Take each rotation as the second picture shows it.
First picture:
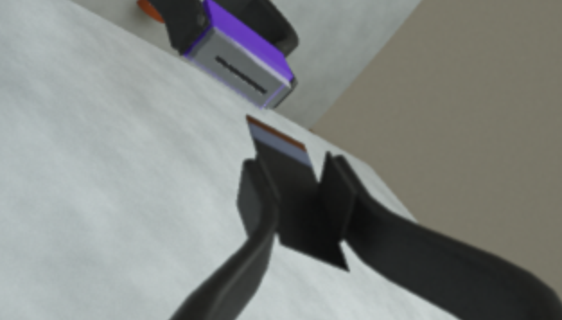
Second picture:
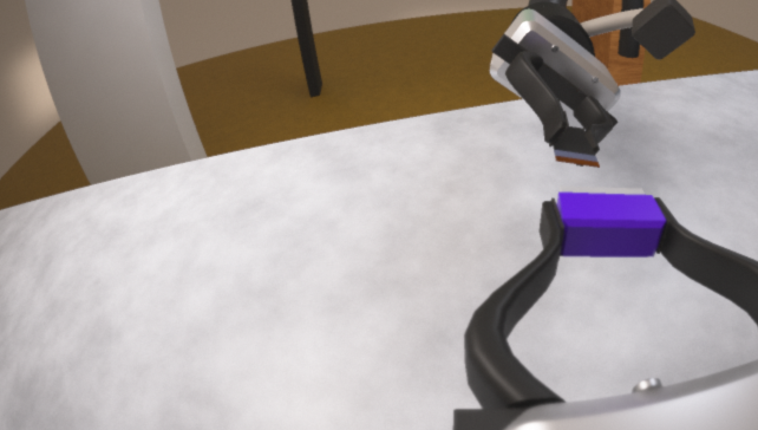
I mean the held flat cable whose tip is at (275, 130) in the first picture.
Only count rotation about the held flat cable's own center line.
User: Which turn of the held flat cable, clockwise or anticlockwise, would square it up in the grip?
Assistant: Clockwise

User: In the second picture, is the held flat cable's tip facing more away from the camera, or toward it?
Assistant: Toward
